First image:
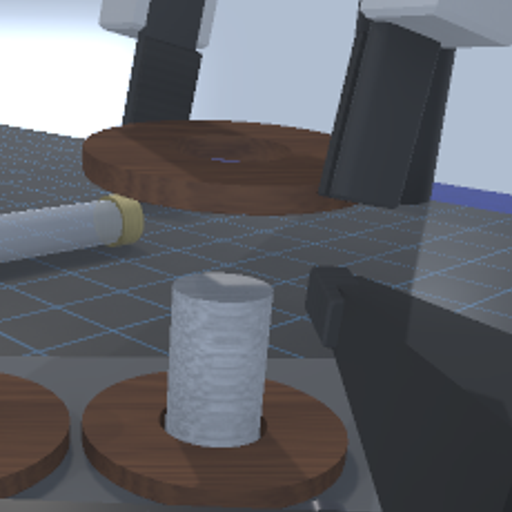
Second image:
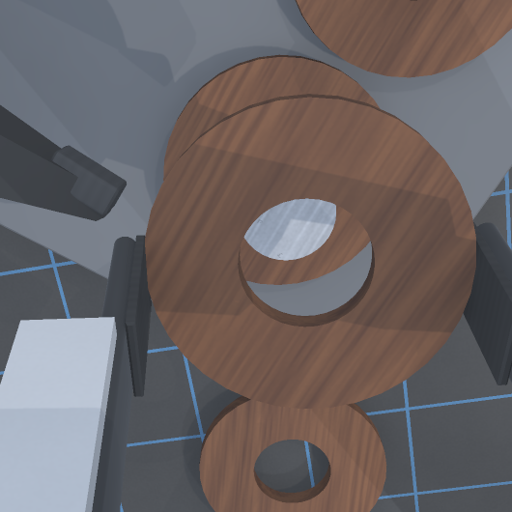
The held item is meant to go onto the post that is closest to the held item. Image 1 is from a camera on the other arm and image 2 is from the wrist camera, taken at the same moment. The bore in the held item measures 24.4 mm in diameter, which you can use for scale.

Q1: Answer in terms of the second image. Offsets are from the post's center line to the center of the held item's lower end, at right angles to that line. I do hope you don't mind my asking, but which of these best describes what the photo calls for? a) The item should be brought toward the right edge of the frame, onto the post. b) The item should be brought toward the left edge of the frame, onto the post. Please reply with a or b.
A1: b

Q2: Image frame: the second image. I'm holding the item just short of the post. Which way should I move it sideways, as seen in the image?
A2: Left.

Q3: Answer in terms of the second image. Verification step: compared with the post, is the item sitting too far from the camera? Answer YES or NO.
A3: YES

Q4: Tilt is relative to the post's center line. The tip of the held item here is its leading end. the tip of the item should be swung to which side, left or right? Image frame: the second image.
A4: left

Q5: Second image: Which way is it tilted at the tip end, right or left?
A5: right

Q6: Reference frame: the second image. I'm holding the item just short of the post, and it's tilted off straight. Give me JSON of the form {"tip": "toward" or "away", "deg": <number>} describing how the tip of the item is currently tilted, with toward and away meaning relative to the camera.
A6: {"tip": "away", "deg": 3}
